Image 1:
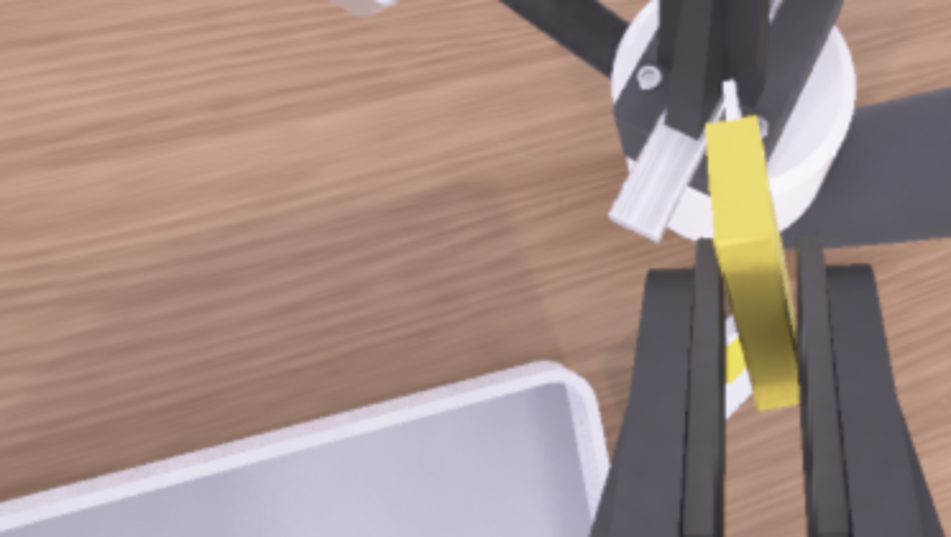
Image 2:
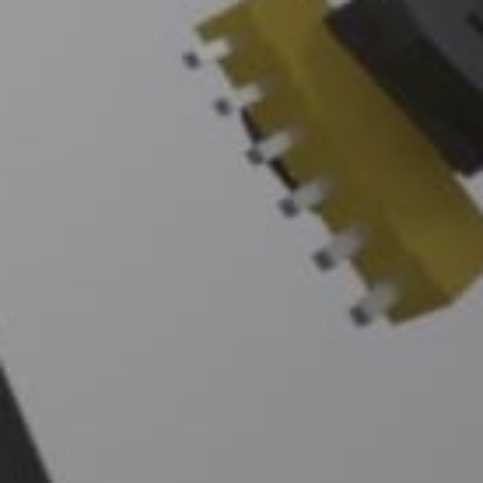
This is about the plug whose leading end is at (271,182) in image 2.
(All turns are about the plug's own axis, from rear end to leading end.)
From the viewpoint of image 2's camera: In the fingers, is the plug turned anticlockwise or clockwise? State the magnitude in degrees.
clockwise, 7.5°
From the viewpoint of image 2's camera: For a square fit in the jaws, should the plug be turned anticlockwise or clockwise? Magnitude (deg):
anticlockwise, 7.5°
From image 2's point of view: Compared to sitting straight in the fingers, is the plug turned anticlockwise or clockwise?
clockwise
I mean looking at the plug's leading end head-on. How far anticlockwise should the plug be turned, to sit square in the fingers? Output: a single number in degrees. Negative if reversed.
7.5
